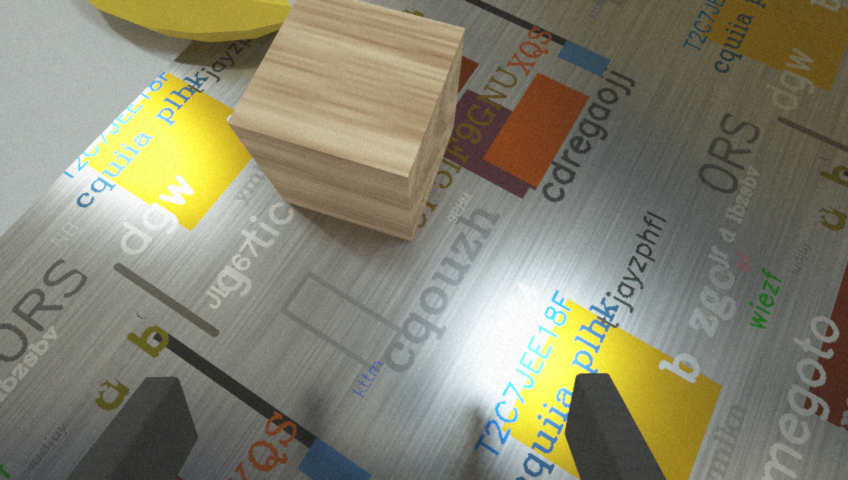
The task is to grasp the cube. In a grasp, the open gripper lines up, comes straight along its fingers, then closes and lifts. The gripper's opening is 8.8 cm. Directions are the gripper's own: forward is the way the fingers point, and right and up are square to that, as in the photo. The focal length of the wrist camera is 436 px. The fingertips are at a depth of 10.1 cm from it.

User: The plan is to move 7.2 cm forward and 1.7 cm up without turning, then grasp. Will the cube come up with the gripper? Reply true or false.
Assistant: false

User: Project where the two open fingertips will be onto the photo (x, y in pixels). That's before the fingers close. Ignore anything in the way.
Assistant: (273, 218) and (515, 216)

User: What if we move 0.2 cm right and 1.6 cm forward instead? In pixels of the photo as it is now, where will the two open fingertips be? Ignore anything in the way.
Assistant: (226, 359) and (556, 356)

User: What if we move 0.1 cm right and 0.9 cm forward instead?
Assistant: (211, 378) and (561, 375)

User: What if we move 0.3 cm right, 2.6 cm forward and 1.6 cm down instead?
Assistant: (253, 380) and (544, 377)

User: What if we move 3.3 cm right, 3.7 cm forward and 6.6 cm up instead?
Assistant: (335, 87) and (697, 85)

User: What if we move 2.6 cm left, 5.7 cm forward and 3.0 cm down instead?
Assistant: (209, 348) and (442, 346)

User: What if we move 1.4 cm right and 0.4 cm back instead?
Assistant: (245, 421) and (637, 417)
